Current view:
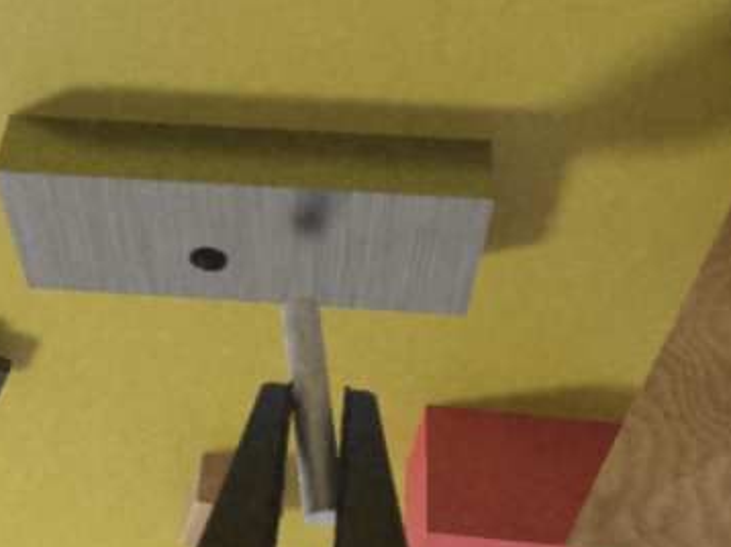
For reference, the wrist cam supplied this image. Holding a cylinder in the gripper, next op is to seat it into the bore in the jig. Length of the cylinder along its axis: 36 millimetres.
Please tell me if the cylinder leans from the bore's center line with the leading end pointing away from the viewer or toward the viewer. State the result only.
Toward
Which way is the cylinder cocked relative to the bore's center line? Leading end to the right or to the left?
Left
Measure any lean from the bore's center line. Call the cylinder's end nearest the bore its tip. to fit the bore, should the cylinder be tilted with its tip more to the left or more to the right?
right
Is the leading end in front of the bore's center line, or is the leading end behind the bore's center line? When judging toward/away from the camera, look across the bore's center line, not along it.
In front
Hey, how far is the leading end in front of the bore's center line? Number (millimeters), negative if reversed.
2
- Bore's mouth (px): (208, 259)
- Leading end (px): (300, 307)
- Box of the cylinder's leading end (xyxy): [281, 297, 319, 316]
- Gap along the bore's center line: 9 mm
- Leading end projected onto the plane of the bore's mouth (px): (304, 264)
